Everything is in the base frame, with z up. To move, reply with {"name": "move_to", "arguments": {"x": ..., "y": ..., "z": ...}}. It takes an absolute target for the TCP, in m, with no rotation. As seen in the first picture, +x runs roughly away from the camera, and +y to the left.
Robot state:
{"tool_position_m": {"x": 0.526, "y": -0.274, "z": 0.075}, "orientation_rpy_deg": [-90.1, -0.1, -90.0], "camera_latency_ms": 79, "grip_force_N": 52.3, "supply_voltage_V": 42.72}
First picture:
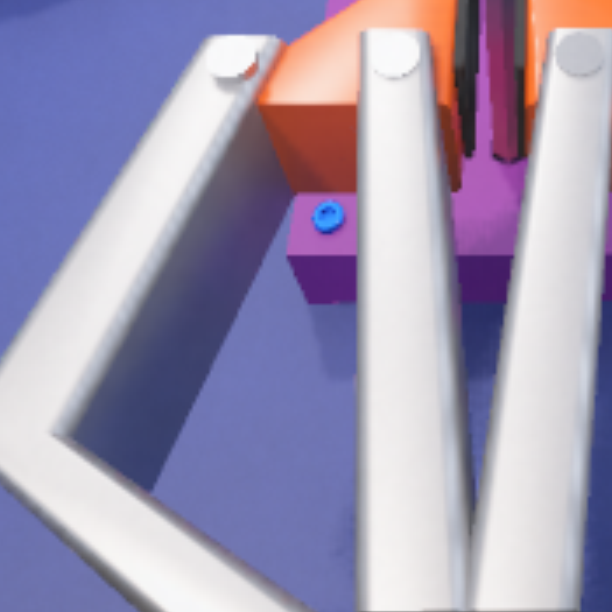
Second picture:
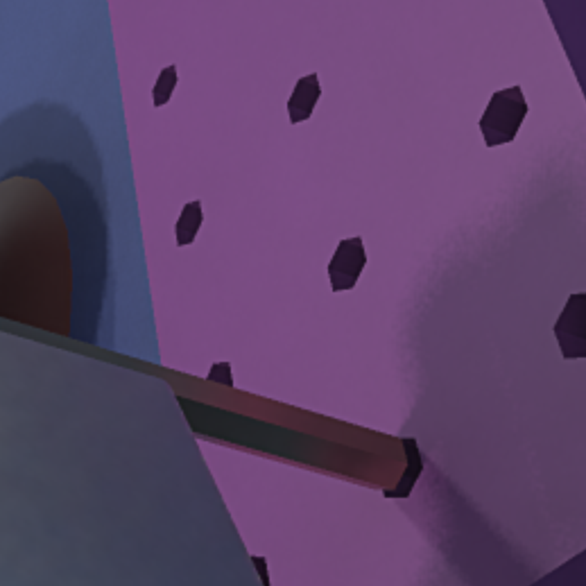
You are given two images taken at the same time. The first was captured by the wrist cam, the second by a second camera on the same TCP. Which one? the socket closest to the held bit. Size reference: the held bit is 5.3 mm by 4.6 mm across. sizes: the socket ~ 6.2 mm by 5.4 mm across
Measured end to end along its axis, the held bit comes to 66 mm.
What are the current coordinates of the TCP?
{"x": 0.526, "y": -0.274, "z": 0.075}

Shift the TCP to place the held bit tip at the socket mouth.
{"name": "move_to", "arguments": {"x": 0.526, "y": -0.274, "z": 0.074}}

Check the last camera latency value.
79 ms
